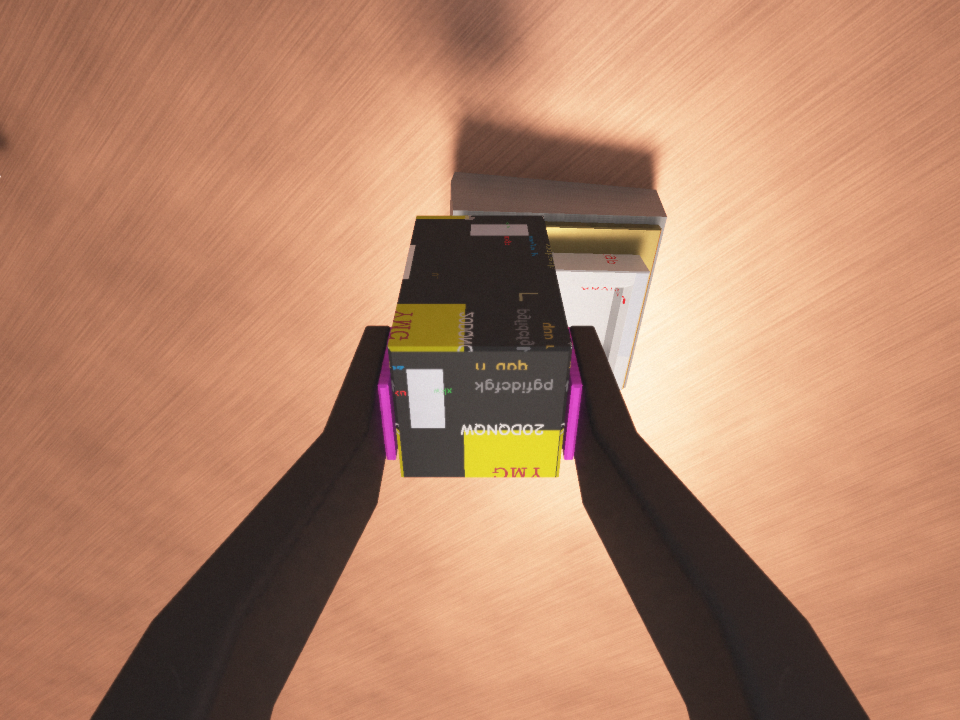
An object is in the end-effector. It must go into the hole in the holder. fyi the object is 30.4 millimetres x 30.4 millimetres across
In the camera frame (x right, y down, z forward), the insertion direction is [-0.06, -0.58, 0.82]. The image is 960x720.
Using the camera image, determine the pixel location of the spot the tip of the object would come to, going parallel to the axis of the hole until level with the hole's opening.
[475, 238]
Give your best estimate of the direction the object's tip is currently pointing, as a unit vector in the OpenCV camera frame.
[0.00, -0.58, 0.82]
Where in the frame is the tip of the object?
[479, 271]
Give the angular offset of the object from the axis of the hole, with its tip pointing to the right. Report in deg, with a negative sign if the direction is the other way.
3
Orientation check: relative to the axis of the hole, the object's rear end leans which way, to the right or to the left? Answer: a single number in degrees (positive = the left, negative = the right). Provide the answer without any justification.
3
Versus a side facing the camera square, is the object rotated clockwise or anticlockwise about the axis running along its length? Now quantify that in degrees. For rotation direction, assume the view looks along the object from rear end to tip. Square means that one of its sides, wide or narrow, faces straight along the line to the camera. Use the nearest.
0 degrees
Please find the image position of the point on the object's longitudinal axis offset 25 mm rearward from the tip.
[479, 323]
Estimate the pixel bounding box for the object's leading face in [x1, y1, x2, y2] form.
[419, 216, 540, 320]
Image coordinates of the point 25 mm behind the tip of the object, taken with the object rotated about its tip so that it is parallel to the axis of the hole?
[487, 323]
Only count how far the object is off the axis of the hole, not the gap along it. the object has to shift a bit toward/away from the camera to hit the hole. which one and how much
away, 40 mm
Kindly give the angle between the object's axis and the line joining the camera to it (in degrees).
27
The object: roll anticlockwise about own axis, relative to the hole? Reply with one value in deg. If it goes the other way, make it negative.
3
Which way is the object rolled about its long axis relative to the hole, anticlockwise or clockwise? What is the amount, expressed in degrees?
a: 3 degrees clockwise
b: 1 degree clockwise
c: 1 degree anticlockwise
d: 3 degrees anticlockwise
d
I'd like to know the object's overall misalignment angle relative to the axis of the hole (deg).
4
